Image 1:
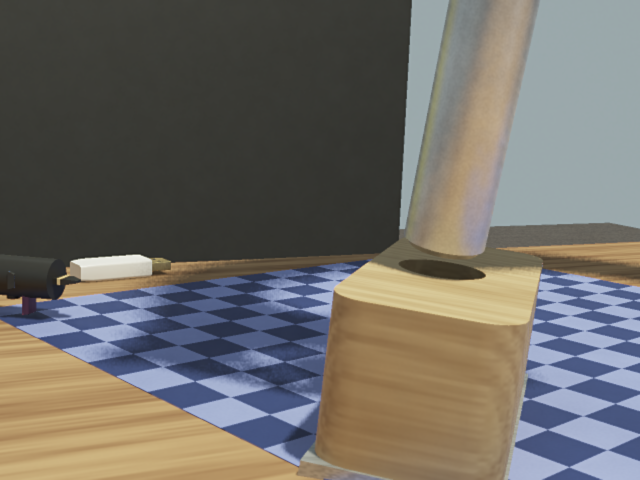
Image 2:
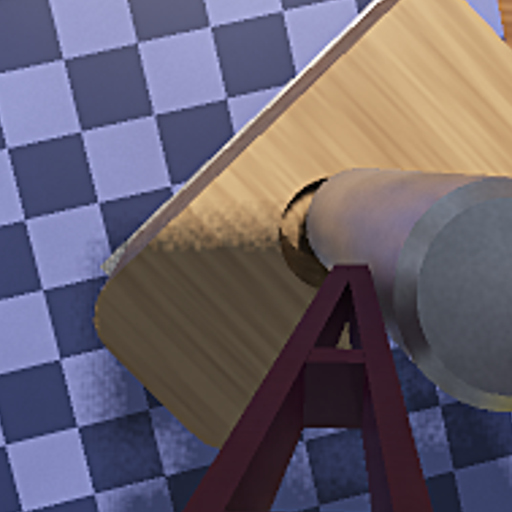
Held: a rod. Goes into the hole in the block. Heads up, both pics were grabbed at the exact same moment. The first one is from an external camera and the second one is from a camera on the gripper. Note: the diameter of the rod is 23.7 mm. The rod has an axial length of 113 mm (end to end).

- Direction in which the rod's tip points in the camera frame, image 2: [-0.07, 0.10, 0.99]
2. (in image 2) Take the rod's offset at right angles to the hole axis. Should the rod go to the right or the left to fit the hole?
It should go to the left.
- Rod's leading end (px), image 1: (442, 247)
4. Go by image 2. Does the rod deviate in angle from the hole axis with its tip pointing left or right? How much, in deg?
1.8 deg left
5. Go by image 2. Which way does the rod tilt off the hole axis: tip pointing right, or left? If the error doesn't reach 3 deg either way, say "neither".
neither
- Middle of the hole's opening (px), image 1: (442, 269)
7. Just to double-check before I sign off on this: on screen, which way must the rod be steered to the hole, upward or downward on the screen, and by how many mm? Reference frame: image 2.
Downward, 4.2 mm
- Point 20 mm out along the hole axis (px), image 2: (345, 255)
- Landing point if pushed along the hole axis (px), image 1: (439, 272)
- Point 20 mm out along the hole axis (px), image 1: (451, 203)
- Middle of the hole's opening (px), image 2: (337, 234)
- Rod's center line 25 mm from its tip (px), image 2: (378, 231)
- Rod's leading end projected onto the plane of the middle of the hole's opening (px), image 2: (356, 215)
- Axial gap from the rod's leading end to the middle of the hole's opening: 7.5 mm
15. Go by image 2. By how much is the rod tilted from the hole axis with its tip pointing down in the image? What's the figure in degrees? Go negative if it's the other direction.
8.0
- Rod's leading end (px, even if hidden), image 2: (360, 222)
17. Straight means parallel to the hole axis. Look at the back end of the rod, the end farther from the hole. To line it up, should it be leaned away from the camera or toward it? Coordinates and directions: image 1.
Away
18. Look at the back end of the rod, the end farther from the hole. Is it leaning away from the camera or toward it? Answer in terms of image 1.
Toward it
